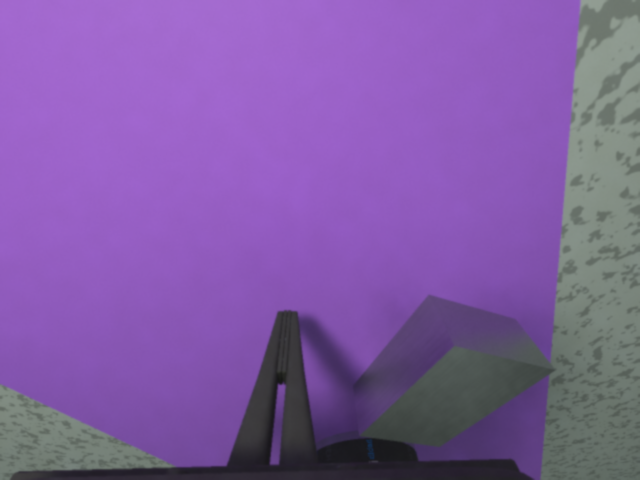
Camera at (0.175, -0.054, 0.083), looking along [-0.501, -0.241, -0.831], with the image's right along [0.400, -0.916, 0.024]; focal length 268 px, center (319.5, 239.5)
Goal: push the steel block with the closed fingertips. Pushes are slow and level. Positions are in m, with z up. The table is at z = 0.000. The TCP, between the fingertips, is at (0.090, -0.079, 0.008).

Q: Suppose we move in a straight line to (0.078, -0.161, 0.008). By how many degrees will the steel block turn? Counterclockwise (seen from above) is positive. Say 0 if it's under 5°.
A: 0

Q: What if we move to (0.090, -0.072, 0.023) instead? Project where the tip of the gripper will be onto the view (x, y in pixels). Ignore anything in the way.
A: (267, 342)

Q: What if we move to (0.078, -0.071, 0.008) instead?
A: (261, 329)
